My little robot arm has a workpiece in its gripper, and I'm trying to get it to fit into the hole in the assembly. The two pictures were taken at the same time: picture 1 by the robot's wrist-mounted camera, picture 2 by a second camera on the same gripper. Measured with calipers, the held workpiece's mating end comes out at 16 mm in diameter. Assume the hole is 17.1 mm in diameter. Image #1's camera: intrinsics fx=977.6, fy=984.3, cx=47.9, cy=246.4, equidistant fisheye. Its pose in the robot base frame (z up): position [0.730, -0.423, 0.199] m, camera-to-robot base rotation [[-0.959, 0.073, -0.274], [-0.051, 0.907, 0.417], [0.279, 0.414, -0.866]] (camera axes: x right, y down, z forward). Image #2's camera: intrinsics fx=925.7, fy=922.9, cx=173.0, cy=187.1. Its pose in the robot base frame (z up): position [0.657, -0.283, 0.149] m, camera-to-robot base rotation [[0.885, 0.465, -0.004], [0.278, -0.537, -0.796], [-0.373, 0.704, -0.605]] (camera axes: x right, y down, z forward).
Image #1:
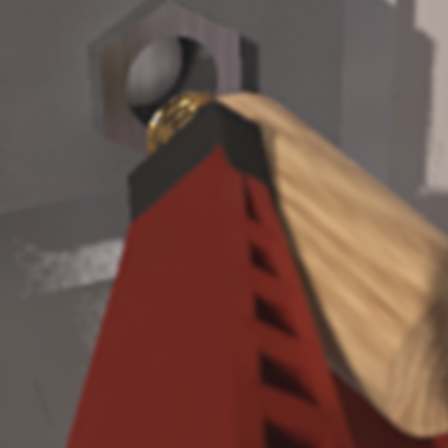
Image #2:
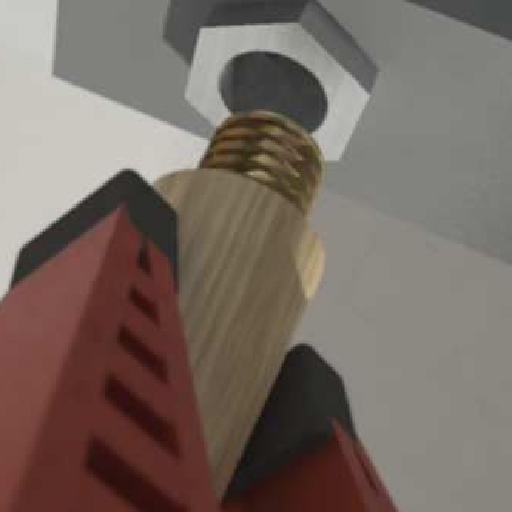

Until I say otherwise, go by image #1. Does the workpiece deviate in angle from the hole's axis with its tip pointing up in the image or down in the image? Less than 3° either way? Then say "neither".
neither
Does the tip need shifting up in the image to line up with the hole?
yes
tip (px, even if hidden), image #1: [190, 138]
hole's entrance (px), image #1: [172, 84]
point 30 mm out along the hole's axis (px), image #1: [254, 142]
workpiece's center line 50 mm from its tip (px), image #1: [362, 279]
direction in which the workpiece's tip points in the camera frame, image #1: [-0.28, -0.41, 0.87]
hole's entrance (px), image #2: [272, 96]
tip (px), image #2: [269, 151]
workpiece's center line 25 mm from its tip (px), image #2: [203, 295]
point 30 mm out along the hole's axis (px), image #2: [199, 247]
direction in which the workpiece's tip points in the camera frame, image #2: [0.37, -0.70, 0.61]
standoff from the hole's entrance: 14.2 mm
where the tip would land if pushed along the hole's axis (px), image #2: [300, 84]
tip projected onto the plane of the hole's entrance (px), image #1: [156, 111]
